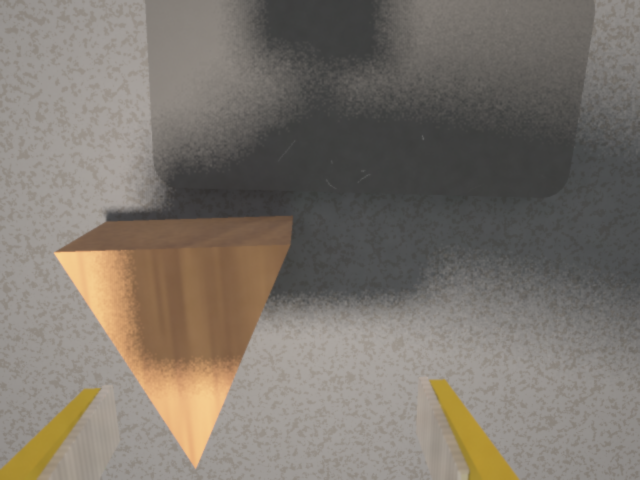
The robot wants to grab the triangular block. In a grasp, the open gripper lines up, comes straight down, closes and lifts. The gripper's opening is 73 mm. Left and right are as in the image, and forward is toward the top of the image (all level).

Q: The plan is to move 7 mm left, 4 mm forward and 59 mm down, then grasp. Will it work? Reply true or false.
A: false

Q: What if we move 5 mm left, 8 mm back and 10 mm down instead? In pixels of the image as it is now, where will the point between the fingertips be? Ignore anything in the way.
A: [254, 413]

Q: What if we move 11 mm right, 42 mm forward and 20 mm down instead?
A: [312, 222]
